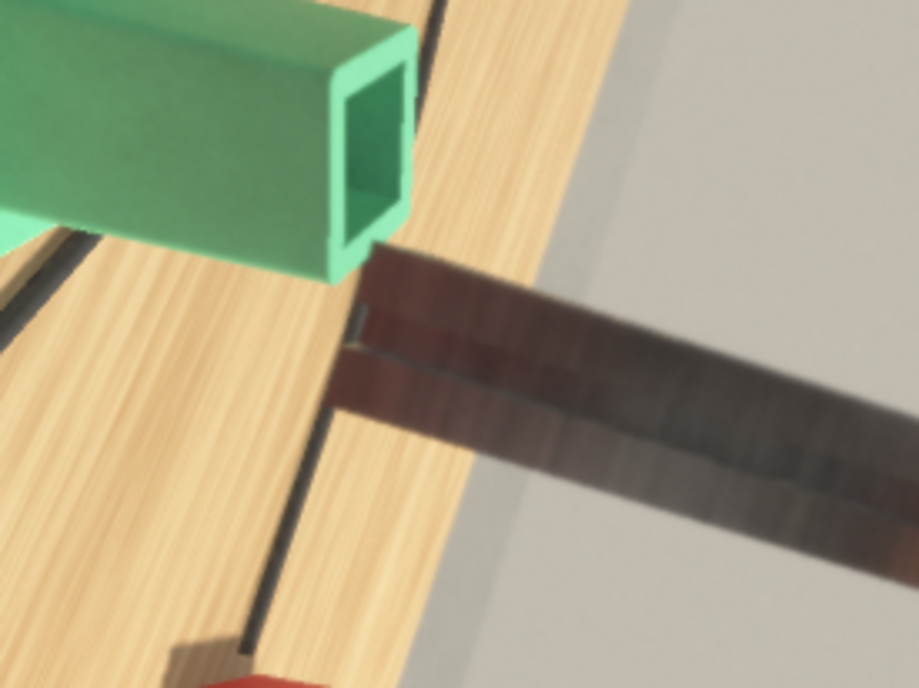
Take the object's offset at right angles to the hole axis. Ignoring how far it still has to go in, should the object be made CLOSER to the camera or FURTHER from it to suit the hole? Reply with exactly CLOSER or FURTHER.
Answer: FURTHER
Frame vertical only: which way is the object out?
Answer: Toward the bottom
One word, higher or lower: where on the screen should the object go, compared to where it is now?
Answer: higher
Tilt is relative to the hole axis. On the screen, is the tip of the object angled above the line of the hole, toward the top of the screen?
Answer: Yes
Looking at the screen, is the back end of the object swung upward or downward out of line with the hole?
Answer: downward
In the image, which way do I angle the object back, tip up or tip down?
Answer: Tip down
